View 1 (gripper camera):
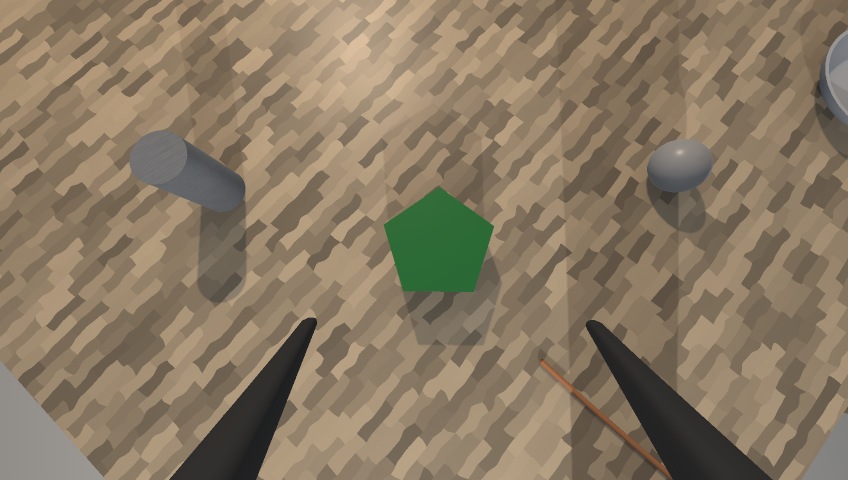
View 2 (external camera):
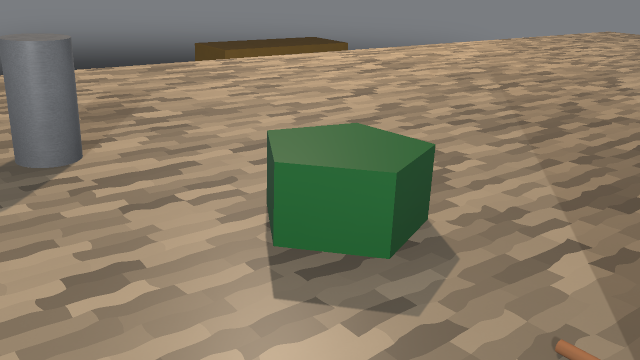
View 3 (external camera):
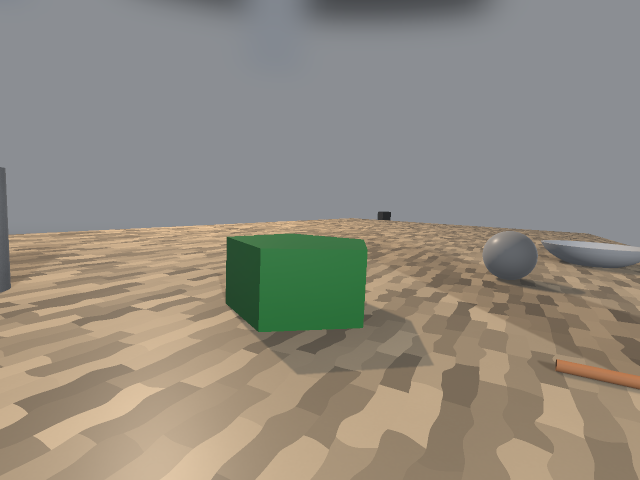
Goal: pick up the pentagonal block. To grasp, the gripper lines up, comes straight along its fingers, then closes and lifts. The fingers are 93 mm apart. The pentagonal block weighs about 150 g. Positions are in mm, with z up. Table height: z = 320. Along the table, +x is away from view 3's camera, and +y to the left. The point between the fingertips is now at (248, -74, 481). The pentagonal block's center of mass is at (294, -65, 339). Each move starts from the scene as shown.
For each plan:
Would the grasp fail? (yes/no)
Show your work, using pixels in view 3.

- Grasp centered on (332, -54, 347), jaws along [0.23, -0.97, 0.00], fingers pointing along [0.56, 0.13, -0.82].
Open fingertips: (215, 250) and (354, 251)
Their height above the table: 27 mm
Way in: clear.
The fingers overlap it by 16 mm from their tips.
They meet a corner or a slope.
That's too steep for friction to hold.
Answer: yes

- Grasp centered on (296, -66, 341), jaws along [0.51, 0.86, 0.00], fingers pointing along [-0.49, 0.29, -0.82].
Open fingertips: (241, 262) and (380, 284)
Their height above the table: 21 mm
Way in: clear.
The fingers overlap it by 24 mm from their tips.
Width at the pads: 72 mm
Once gripped, the pads press on it about 20° from head-on.
Weight: about 150 g
Center of mass: (301, 274)
The pads can hold that.
Answer: no

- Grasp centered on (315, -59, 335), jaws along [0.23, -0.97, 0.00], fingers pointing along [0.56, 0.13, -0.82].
Open fingertips: (214, 275) and (363, 274)
Their height above the table: 15 mm
Way in: clear.
The fingers overlap it by 31 mm from their tips.
Width at the pads: 81 mm
Once gripped, the pads press on it head-on.
Weight: about 150 g
Center of mass: (301, 274)
The pads can hold that.
Answer: no

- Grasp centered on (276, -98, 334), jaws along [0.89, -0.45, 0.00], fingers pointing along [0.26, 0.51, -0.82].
Open fingertips: (323, 320) and (388, 280)
Their height above the table: 14 mm
Way in: clear.
The fingers overlap it by 9 mm from their tips.
They meet a corner or a slope.
That's too steep for friction to hold.
Answer: yes

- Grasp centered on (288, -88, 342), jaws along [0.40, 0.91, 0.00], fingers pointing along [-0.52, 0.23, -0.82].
Open fingertips: (269, 264) and (431, 285)
Their height above the table: 22 mm
Way in: a finger hits the pentagonal block at (278, 235).
Answer: yes

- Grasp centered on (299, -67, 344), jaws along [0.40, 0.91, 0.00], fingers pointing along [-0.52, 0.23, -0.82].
Open fingertips: (239, 256) and (386, 274)
Their height above the table: 24 mm
Way in: clear.
The fingers overlap it by 19 mm from their tips.
Width at the pads: 69 mm
Once gripped, the pads press on it about 20° from head-on.
Weight: about 150 g
Center of mass: (301, 274)
The pads can hold that.
Answer: no
